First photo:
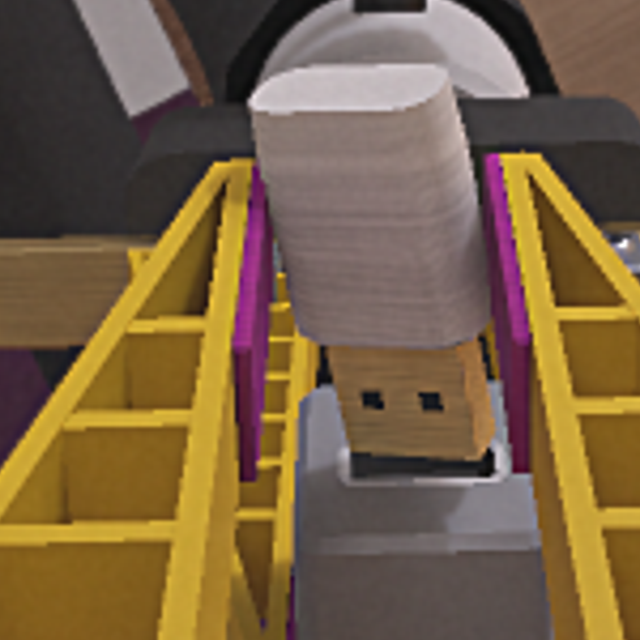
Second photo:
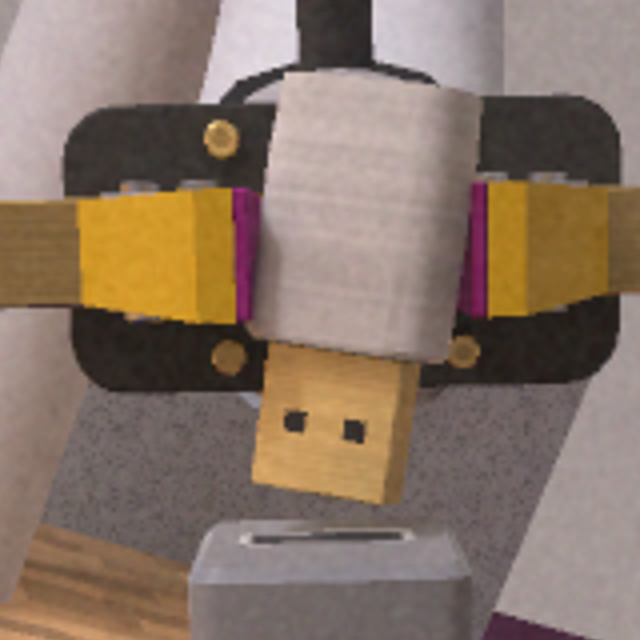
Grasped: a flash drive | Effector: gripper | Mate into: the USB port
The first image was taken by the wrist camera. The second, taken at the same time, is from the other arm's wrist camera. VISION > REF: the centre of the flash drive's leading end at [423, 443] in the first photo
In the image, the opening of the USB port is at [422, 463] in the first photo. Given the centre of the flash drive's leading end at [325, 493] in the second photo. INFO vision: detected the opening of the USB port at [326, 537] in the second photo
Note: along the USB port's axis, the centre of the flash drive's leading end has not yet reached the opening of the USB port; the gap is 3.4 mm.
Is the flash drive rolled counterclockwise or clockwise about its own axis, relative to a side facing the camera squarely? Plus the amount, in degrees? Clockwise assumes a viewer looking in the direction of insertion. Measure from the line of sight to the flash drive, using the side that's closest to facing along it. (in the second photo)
clockwise, 21°
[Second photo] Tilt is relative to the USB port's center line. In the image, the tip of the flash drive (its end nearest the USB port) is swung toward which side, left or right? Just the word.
left
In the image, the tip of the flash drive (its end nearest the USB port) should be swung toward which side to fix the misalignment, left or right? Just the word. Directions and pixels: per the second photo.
right
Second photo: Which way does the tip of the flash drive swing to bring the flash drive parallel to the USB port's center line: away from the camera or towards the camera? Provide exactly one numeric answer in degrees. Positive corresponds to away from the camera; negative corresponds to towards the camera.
2
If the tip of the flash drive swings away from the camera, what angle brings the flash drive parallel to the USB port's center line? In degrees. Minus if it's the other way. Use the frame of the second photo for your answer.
2
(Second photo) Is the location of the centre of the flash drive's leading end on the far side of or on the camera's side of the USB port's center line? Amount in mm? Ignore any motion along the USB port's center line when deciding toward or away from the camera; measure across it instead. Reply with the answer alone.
far side, 2 mm
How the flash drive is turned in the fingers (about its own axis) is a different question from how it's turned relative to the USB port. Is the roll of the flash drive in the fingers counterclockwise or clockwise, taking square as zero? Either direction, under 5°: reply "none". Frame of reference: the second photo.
clockwise
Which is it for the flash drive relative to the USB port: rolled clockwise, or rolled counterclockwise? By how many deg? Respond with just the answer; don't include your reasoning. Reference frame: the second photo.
clockwise, 22°
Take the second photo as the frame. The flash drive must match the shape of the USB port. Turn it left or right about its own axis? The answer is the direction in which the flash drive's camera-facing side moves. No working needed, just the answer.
right
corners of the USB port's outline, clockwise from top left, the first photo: [350, 450], [493, 446], [496, 477], [349, 481]
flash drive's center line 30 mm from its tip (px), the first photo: [355, 124]
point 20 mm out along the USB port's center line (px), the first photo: [418, 253]
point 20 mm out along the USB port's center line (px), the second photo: [321, 291]
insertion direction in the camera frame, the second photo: [0.02, 0.98, 0.21]
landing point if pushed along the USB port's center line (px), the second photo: [326, 533]
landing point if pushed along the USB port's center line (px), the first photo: [423, 477]
